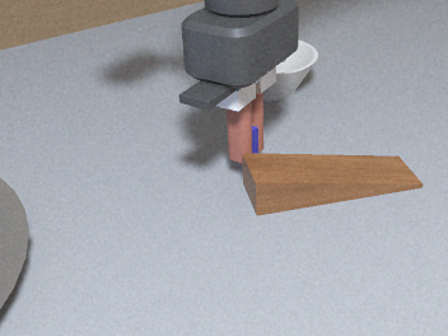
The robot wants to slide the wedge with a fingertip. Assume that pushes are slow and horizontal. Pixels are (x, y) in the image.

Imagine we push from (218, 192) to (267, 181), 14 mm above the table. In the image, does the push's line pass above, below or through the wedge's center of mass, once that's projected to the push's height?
Through it

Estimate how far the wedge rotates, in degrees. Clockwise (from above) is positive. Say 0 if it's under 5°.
0
